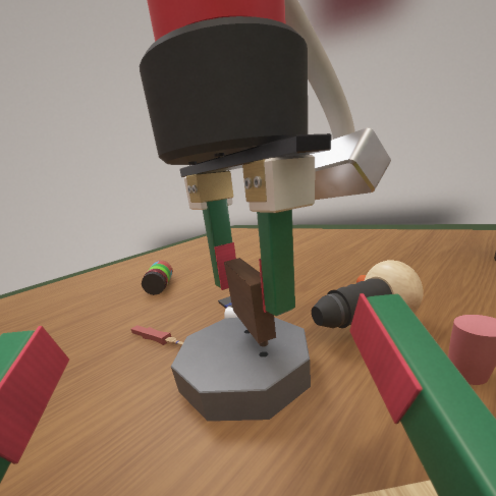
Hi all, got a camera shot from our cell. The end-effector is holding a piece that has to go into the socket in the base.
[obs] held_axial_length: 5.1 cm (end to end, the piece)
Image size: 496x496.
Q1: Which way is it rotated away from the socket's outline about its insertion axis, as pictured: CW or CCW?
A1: CCW

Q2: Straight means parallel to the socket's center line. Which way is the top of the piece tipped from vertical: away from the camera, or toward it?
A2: toward

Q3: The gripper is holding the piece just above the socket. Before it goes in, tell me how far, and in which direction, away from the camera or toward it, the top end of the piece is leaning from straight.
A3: 3.4 degrees, toward the camera

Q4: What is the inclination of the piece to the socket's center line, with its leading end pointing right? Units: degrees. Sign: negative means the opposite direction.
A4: 0.5

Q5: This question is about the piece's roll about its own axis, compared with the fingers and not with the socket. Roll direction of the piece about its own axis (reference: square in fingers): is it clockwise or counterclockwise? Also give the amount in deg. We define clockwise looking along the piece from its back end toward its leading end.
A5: 12.5° clockwise

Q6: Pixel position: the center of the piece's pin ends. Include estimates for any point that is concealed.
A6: (253, 332)

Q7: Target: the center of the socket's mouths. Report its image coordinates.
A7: (255, 342)

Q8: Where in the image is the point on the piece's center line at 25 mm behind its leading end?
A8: (249, 303)

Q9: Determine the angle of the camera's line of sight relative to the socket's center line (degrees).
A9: 58.0

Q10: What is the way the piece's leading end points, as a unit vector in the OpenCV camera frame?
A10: [0.14, 0.85, 0.51]

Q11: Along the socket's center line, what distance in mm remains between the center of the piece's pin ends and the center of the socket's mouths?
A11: 9.1 mm

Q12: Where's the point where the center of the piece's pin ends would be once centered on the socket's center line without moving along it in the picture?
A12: (253, 332)

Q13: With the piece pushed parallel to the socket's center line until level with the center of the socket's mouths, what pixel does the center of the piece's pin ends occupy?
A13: (255, 342)
